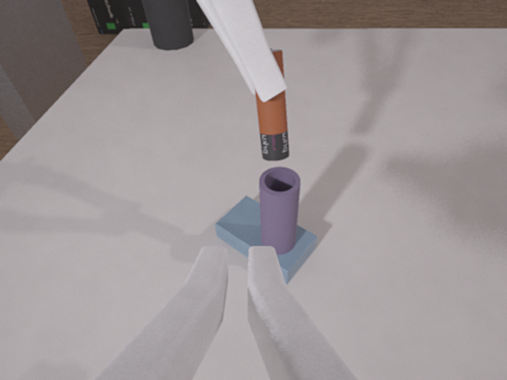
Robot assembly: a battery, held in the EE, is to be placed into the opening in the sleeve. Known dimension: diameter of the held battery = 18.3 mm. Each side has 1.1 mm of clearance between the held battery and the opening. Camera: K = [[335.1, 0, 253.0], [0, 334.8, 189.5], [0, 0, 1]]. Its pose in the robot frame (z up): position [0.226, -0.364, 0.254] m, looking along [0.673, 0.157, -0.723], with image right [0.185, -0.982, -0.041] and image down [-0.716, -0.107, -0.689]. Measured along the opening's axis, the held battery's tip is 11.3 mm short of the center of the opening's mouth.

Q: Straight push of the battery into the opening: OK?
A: No. Swing the battery's back end 5° right and 21° towards the camera, pivoting on its lower end. Move the battery 3 mm right and 11 mm towards the camera. Then guide it straight in.
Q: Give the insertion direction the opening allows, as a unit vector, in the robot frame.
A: [0.00, 0.00, -1.00]
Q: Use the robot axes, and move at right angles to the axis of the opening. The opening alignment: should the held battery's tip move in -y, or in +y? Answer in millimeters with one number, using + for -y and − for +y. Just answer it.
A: +4
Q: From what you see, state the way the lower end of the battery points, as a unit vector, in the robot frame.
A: [-0.34, -0.14, -0.93]
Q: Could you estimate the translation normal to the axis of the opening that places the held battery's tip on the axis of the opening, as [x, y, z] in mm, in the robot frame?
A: [-10.7, -4.2, 0.0]
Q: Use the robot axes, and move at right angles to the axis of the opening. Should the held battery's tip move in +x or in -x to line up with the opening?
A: -x
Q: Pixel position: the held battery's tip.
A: (275, 156)
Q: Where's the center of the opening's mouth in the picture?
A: (279, 180)
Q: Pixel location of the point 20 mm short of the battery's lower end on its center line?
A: (273, 127)
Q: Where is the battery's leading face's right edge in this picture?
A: (289, 155)
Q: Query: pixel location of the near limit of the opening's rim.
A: (279, 191)
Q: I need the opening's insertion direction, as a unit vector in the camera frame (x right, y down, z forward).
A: [0.04, 0.69, 0.72]
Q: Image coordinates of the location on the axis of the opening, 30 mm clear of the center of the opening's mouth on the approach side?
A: (280, 145)
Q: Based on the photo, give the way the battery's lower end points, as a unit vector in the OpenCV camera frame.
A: [0.11, 0.90, 0.43]
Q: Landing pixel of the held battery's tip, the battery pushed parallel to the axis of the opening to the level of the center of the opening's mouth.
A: (275, 169)
